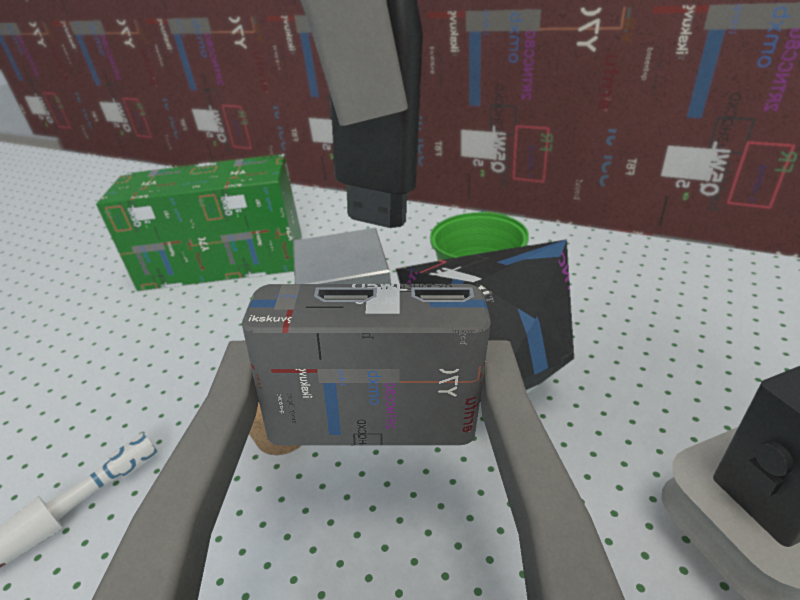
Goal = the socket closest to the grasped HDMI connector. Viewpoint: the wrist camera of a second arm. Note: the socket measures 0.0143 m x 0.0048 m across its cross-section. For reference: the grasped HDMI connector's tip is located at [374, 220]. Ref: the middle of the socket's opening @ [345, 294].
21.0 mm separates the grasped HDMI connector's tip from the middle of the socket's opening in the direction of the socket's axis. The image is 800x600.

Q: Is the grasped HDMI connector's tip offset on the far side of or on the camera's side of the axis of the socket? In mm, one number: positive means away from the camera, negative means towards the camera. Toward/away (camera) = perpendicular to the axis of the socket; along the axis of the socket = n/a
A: -0.9
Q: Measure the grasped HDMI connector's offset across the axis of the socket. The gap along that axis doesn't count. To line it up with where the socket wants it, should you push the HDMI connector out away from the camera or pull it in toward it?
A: Push out
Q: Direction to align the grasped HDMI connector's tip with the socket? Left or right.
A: Left
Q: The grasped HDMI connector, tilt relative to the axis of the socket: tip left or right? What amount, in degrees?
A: Left, 1 deg
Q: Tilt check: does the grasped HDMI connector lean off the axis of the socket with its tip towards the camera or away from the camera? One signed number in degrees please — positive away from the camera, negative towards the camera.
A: 0
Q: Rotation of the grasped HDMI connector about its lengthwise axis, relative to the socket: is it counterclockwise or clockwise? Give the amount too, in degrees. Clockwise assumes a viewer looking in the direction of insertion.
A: Clockwise, 24 deg
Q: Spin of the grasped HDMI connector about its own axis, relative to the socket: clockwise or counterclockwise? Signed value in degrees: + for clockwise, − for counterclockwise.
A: 24
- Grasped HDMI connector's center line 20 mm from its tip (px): [374, 133]
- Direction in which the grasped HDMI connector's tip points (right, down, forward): [-0.02, 0.81, 0.59]
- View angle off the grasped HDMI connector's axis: 64 deg
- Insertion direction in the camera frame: [0.00, 0.81, 0.59]
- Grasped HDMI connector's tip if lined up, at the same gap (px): [340, 220]
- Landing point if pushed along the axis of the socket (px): [376, 295]
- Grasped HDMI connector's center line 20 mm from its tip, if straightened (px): [372, 133]
